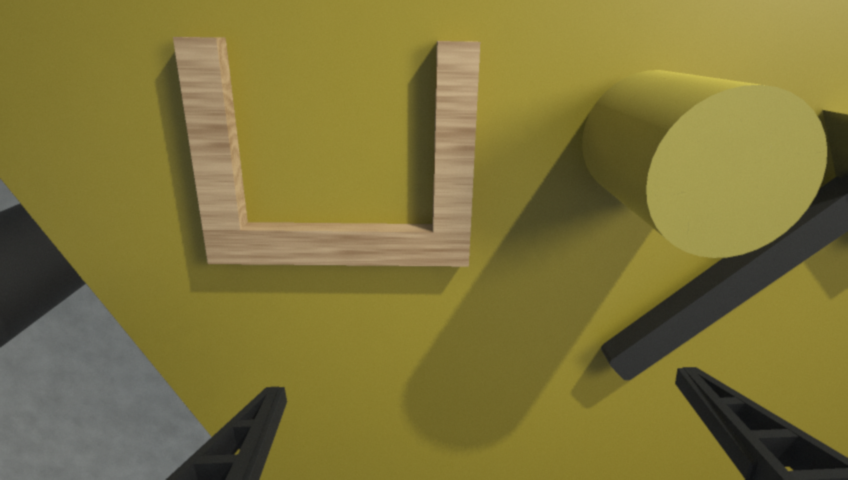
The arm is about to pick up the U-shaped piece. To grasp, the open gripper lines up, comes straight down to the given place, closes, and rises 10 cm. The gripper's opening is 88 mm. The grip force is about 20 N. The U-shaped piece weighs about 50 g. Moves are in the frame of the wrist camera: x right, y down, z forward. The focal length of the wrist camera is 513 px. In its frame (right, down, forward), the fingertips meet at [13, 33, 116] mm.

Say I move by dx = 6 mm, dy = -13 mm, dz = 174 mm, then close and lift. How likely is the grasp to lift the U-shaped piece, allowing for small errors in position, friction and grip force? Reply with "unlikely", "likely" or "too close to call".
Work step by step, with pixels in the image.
Open fingertips: [378, 278] and [534, 270]
Their height above the table: 7 mm
Way in: clear.
Between the pads: nothing. They close 5 mm to the side of it.
Answer: unlikely
